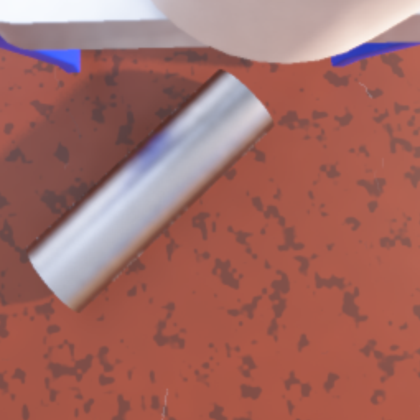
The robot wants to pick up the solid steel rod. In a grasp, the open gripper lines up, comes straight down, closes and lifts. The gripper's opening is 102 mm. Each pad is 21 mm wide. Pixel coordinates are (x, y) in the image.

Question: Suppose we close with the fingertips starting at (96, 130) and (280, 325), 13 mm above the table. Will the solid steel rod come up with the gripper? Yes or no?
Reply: Yes
